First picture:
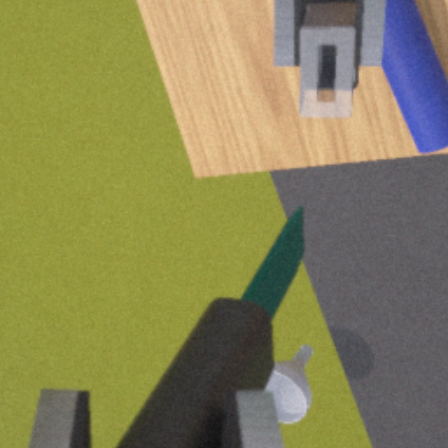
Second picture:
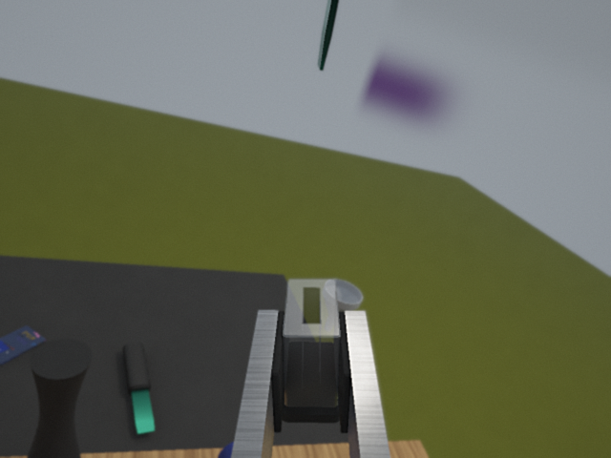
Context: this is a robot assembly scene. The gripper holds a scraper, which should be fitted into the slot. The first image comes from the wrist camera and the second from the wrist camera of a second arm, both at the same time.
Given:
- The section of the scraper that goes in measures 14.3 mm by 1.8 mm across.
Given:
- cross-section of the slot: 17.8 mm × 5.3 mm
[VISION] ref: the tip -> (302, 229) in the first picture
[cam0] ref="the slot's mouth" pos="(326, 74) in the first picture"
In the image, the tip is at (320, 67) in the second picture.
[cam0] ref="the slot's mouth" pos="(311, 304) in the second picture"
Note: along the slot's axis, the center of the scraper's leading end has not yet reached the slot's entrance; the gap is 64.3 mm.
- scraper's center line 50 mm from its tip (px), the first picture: (231, 356)
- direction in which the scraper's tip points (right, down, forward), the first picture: [0.41, -0.48, 0.77]
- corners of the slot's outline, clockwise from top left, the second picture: (303, 287), (320, 287), (321, 323), (301, 323)
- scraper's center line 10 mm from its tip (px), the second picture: (328, 26)
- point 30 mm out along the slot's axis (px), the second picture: (312, 211)
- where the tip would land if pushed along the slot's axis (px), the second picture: (317, 275)
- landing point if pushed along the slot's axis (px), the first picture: (318, 124)
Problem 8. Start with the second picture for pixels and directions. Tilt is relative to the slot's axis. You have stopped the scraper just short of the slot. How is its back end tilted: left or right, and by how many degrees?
Right, 10.9°
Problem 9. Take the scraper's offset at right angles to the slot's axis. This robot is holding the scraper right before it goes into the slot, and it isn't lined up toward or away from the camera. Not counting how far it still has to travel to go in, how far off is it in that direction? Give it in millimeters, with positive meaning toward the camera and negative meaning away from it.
-16.1 mm
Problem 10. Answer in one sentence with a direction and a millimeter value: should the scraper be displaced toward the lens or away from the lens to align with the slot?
It should be displaced 16.1 mm toward the lens.
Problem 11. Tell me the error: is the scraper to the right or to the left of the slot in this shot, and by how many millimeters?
To the right, 1.8 millimeters
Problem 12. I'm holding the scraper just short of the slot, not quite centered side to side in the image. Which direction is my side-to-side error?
Rightward.
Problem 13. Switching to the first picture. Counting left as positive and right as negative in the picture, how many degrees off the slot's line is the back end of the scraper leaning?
10.8°
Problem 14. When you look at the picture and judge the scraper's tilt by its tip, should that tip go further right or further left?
The tip should go further left.
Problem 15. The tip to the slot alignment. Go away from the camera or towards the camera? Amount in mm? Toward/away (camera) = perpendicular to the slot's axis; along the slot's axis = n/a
towards, 16.2 mm
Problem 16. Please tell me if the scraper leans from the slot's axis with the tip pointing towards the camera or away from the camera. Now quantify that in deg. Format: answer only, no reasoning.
towards, 1.0°
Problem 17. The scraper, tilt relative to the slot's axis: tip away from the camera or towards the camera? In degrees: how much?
towards, 1.0°
